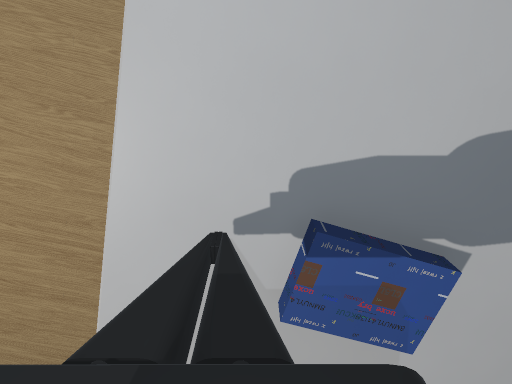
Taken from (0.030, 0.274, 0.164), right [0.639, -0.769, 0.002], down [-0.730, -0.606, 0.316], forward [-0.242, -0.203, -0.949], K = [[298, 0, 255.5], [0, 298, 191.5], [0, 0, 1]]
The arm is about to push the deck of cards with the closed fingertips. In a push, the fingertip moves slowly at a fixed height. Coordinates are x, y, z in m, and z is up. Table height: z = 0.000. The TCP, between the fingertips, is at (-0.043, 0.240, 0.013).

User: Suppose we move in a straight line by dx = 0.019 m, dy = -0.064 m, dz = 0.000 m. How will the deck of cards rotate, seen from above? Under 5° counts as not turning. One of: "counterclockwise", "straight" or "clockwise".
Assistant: straight

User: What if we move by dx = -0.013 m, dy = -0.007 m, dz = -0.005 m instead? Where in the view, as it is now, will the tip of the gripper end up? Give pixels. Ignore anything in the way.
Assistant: (216, 258)
